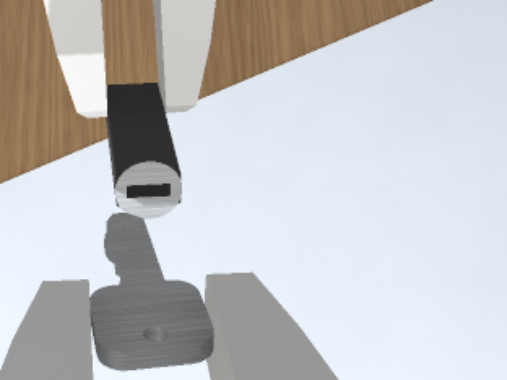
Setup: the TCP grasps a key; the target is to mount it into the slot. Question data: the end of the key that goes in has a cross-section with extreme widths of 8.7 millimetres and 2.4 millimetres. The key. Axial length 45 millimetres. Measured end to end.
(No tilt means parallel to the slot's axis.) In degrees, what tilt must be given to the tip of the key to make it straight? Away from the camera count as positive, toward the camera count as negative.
-4.8°
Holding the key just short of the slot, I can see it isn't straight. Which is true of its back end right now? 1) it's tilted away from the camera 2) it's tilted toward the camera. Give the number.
2
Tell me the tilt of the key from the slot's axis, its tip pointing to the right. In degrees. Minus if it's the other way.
-4.6
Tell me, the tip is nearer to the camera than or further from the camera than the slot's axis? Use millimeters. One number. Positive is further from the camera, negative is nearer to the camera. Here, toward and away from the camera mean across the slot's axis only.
-5.9
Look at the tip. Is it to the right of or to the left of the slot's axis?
left
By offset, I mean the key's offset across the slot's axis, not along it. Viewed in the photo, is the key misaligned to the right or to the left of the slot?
Left
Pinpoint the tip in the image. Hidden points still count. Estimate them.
x=119, y=218
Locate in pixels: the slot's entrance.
x=148, y=190
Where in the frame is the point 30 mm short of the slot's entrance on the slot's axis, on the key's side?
x=164, y=275
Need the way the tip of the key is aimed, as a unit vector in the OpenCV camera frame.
[-0.12, -0.35, 0.93]
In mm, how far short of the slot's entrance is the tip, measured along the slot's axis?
17.5 mm
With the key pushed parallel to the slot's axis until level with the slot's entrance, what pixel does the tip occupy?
x=113, y=172
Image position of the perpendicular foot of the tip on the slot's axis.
x=157, y=237
